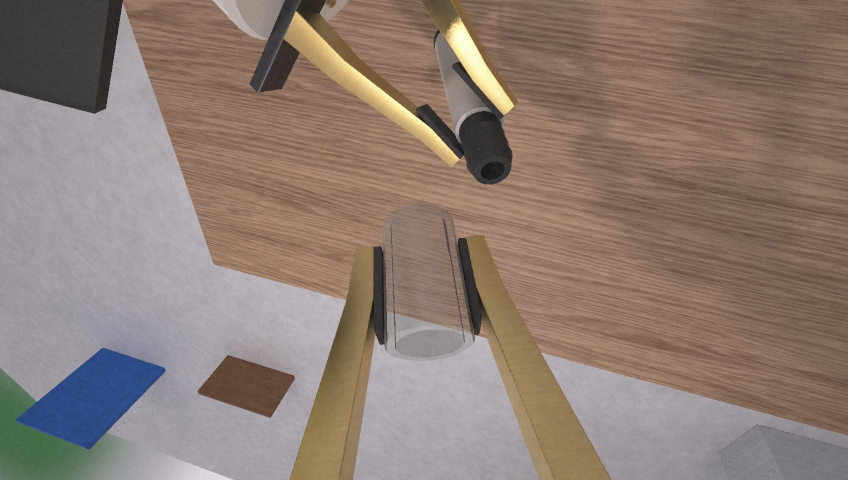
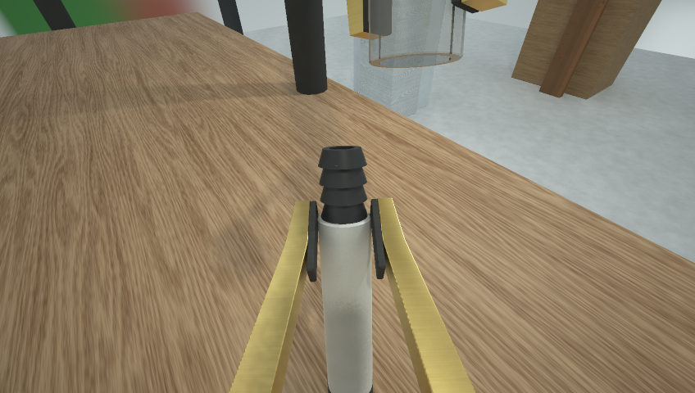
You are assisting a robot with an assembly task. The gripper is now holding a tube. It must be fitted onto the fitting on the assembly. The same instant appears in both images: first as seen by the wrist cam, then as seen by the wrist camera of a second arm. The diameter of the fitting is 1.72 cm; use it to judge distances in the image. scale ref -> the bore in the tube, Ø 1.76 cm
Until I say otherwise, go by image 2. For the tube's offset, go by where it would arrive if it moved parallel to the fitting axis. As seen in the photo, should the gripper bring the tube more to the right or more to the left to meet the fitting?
It should bring it more to the left.
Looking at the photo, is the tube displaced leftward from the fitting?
No
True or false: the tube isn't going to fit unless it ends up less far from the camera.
False
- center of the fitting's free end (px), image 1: (492, 170)
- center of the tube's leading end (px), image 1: (418, 227)
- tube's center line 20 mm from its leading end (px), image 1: (423, 281)
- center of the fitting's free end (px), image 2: (341, 147)
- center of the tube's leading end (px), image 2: (414, 61)
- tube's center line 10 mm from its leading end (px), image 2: (415, 16)
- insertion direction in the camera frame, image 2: [0.03, 0.96, 0.29]
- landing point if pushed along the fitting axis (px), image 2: (411, 155)
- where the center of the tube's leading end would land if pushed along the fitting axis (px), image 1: (413, 178)
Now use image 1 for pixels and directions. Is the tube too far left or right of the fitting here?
left
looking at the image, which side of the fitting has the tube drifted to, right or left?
left
